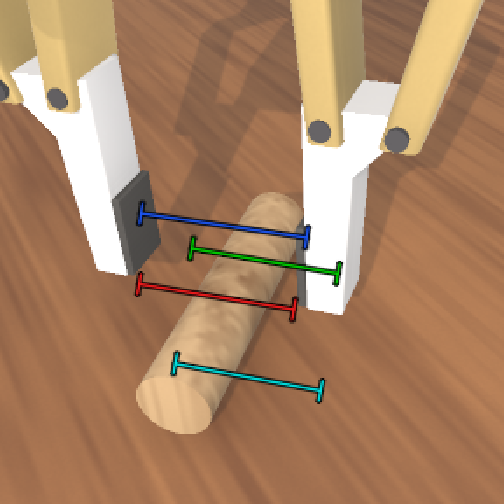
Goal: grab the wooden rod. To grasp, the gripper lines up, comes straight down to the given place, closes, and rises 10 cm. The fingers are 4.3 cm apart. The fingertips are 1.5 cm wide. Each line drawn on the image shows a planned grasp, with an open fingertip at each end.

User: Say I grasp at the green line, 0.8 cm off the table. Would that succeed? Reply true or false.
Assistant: true
